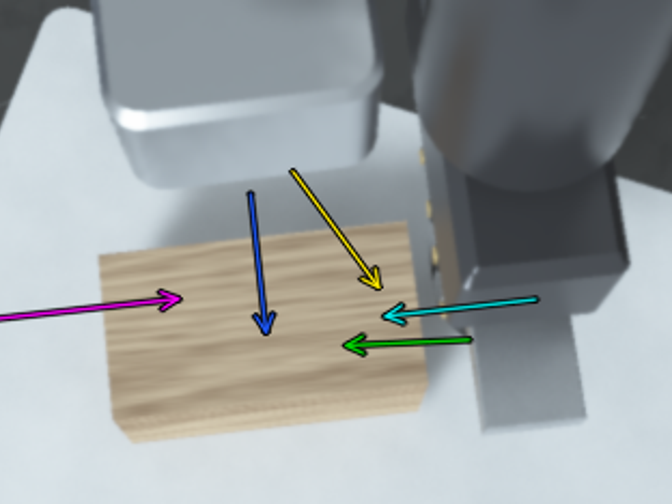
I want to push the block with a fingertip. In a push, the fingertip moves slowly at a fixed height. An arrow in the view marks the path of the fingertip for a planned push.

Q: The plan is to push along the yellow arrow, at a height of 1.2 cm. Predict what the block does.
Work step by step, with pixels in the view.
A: The push goes from [292, 171] to [378, 287].
In the view, it goes mostly down.
The center of mass is at [264, 336]. Projected to the push's height, it's at [265, 340].
The push's line passes right of the center of mass.
Pushing down, right of the center of mass, turns it clockwise.
Answer: It slides, and turns clockwise by about 25° (seen from above).
